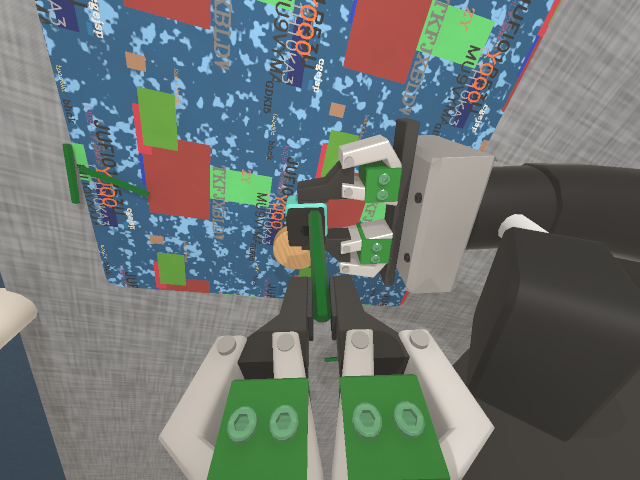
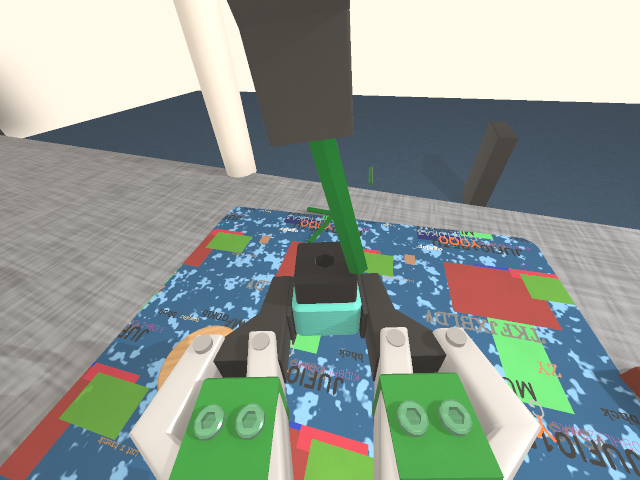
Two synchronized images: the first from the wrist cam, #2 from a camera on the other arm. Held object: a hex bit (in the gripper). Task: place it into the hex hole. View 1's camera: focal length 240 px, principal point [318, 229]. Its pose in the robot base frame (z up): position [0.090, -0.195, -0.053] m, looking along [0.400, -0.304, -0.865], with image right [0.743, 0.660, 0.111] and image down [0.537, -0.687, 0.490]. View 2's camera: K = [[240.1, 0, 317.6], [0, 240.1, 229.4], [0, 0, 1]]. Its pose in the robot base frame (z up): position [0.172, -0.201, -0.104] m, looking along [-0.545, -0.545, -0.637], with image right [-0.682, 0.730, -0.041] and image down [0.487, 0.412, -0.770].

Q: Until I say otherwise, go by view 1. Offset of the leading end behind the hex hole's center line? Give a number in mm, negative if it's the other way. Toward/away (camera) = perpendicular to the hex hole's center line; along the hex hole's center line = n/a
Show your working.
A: View 1: leading end at [314, 214], hex hole at [306, 231]
View 2: leading end at [358, 267], hex hole at [324, 260]
Let g be the gap along the axis, d the offset away from view 1's camera, and s the offset to the right in view 1
s ≈ 3.9 mm
In view 1 it looks -8.3 mm out along the axis: 0.5 g + 0.86 d - 0.03 s = -8.3
In view 2 it looks -2.5 mm out along the axis: 0.75 g + 0.05 d - 0.66 s = -2.5
Solving: g = 0.8 mm, d = -10.0 mm
=> -10.0
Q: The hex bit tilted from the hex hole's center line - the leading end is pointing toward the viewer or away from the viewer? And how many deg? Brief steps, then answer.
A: If it were straight, the hex bit would be seen about 26° from end-on
It's seen about 40° from end-on
Its tail end leans 40 - 26 = 14° away from the viewer, so its leading end points toward the viewer
=> 14 degrees toward
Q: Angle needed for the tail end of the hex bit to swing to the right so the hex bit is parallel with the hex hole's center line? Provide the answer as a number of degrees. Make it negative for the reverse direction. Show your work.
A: Leading end at [314, 214]
50 mm back along its center line: [322, 311]
If it were straight, that would be at [314, 287]
The difference has a component of 9.1 px to the right
At about 3.16 px/mm, that's 9.1 / 3.16 = 2.9 mm
Its tail end leans asin(2.9 / 50) = 3° that way, so its leading end points to the left
=> -3
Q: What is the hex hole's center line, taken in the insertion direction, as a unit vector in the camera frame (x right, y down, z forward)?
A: [-0.01, -0.50, 0.87]
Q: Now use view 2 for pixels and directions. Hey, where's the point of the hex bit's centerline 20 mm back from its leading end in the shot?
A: [342, 212]
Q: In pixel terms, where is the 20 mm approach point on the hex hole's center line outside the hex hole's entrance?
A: [322, 203]
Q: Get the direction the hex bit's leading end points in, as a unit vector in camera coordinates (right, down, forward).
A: [0.29, 0.77, 0.57]
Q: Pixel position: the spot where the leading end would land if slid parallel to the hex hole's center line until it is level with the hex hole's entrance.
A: [358, 269]
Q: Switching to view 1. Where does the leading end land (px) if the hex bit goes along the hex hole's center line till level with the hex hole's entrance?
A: [314, 213]
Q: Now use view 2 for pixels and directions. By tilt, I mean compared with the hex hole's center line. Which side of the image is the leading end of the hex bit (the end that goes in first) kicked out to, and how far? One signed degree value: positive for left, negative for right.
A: -14°
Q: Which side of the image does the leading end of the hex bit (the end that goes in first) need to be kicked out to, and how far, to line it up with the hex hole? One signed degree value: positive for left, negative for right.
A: 14°
